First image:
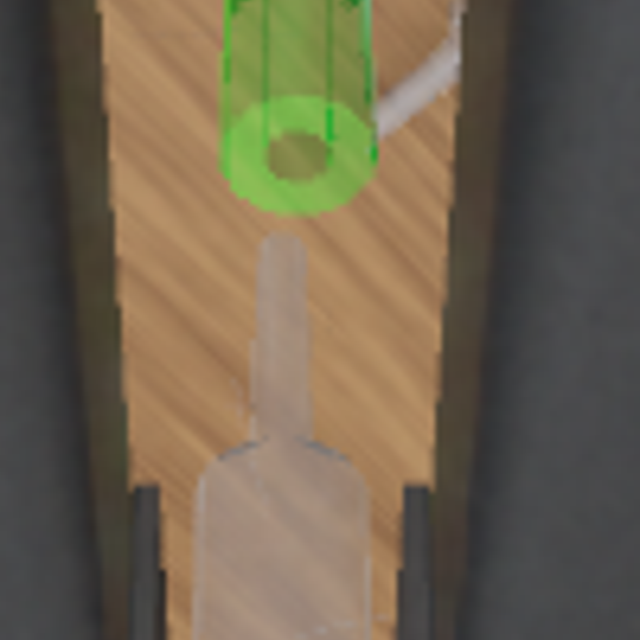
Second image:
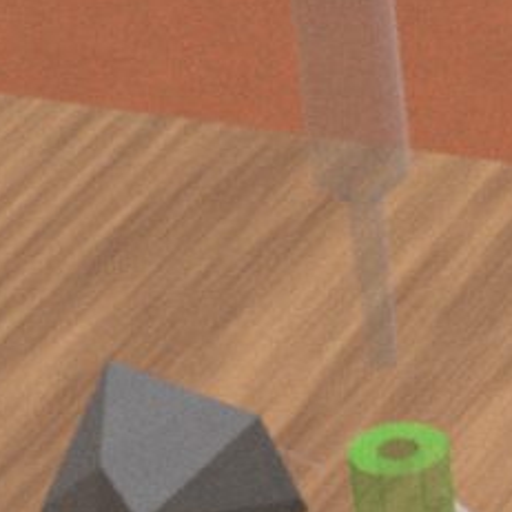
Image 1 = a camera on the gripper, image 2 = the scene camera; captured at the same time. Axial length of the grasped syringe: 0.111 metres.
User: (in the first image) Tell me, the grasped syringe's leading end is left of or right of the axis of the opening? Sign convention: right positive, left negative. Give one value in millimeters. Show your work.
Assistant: Tip at (282, 250), opening at (298, 156)
Gap along the axis ≈ 9.9 mm
Pushed straight in, it lands at (282, 158)
Its miss has a component of 16.0 px left
Scale that way ≈ 15.08 px/mm
Offset = 16.0 / 15.08 = 1.1 mm
So: -1.1

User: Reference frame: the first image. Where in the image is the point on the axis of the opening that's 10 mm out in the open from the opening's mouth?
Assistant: (298, 249)

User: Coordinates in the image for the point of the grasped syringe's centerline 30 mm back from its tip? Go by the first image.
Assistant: (281, 591)

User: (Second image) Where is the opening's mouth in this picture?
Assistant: (398, 448)

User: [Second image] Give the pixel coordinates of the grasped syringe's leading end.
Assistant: (383, 362)

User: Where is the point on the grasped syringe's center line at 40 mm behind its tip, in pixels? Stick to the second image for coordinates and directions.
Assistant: (343, 14)

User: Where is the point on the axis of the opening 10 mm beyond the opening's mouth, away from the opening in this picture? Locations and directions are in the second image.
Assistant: (389, 365)

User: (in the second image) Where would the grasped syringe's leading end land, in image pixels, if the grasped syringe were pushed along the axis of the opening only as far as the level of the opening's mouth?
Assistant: (392, 444)
